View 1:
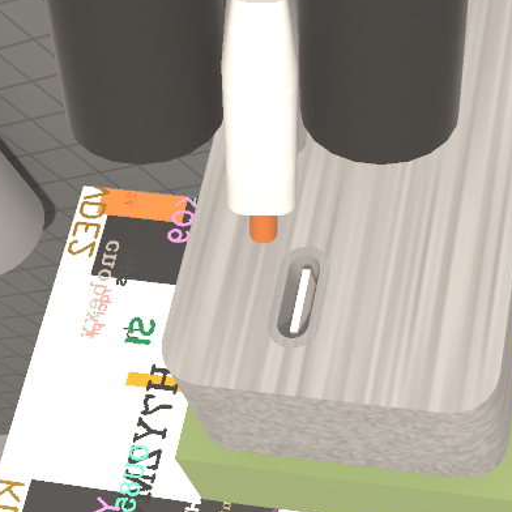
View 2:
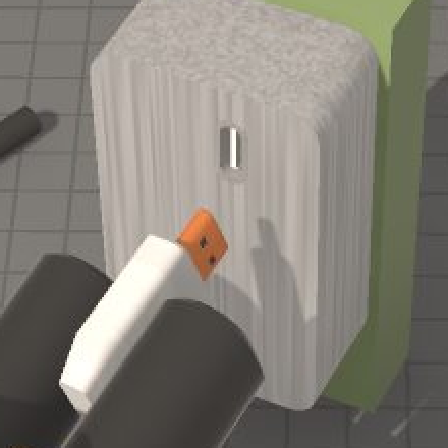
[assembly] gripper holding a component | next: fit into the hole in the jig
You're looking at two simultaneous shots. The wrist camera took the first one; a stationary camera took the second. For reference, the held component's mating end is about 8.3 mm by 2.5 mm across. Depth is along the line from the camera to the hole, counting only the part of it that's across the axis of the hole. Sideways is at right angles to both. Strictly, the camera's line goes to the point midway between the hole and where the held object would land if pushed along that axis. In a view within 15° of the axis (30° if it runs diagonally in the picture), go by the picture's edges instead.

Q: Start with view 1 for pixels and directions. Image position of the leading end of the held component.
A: (264, 211)
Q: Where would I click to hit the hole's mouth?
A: (298, 296)
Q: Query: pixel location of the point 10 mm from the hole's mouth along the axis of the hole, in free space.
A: (280, 246)
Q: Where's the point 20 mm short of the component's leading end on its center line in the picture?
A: (262, 48)
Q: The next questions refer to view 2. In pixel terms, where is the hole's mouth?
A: (230, 152)
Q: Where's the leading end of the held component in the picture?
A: (214, 228)
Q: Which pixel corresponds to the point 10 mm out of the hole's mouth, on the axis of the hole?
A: (194, 203)
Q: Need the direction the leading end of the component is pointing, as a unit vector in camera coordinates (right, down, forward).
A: [0.56, -0.79, 0.27]
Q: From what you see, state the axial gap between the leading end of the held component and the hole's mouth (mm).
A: 9.4 mm
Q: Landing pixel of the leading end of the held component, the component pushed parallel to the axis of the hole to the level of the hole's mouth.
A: (248, 180)
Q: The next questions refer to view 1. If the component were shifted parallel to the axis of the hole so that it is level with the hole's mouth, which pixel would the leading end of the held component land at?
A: (282, 258)
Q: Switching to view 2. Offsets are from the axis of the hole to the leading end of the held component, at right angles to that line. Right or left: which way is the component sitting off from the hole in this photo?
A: right
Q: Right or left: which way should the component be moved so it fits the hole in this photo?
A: left
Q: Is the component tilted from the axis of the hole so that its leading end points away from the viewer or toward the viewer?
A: Toward
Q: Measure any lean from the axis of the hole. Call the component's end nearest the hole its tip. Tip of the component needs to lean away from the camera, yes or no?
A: Yes
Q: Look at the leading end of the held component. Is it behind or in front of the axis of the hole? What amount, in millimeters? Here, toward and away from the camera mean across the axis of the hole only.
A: Behind, 2.4 mm
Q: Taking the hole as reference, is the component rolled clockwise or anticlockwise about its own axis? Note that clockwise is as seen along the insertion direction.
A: Anticlockwise
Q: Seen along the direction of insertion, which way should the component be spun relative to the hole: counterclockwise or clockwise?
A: It should be spun clockwise.
